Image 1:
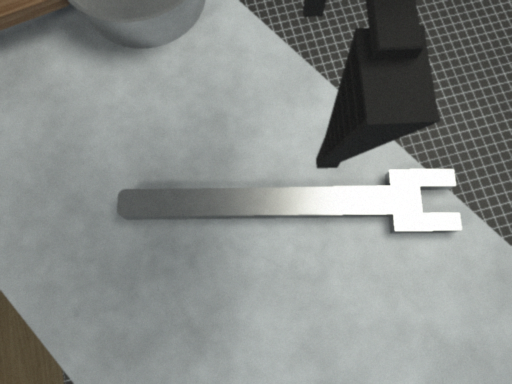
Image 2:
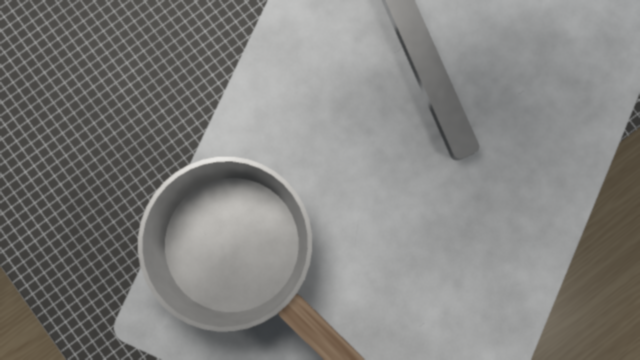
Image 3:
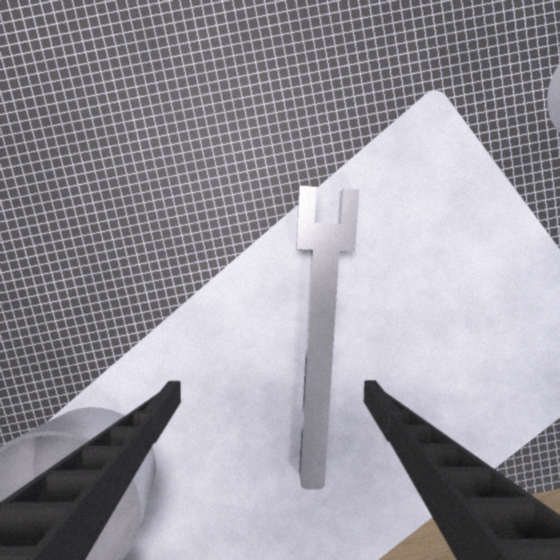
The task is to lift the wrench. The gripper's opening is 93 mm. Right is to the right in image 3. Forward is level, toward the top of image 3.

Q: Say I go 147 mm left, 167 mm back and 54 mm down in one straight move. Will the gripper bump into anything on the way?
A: No
